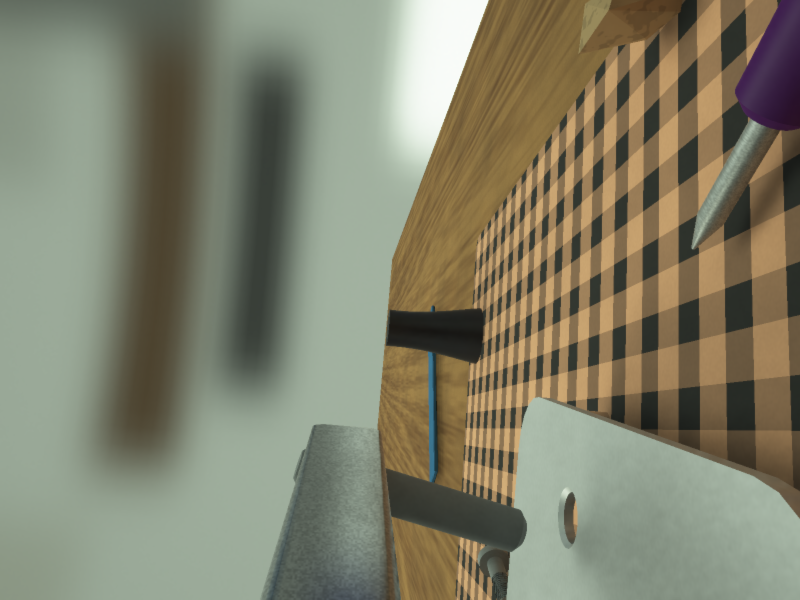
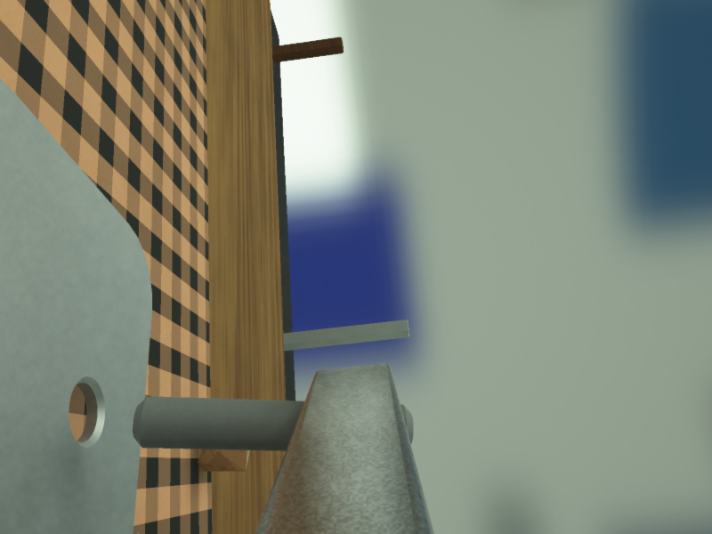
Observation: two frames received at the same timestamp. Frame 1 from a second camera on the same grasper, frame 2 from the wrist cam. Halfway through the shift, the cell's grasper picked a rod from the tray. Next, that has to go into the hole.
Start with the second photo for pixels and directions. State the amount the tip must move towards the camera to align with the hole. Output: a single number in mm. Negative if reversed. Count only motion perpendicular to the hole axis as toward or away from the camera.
-3

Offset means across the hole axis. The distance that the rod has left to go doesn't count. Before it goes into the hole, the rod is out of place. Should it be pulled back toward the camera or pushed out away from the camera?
Pushed out

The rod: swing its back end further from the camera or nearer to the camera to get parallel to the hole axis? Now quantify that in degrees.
nearer, 11.8 degrees

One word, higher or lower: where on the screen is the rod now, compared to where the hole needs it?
lower

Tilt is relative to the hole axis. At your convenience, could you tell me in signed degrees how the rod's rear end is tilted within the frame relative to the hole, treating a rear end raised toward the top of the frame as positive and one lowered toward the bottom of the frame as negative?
-7.7°

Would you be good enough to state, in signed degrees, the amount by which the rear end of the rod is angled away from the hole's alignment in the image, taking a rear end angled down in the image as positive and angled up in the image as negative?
+7.7°
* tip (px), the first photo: [520, 532]
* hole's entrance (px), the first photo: [567, 517]
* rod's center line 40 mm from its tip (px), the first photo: [317, 470]
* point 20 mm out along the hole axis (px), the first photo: [465, 510]
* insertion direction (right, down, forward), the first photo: [0.99, 0.09, 0.07]
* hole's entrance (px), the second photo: [88, 411]
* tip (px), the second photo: [137, 421]
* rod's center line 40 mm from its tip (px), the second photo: [387, 428]
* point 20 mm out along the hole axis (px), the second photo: [206, 399]
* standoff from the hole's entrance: 10 mm
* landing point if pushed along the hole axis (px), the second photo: [77, 427]
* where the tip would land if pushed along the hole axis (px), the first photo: [571, 536]

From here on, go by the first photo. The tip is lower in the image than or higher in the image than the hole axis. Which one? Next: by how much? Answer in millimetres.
lower, 3 mm
